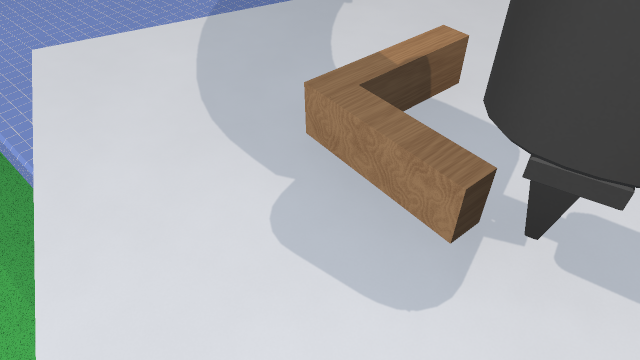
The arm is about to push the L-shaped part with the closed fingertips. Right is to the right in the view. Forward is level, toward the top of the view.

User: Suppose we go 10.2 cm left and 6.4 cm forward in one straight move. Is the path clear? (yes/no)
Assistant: no
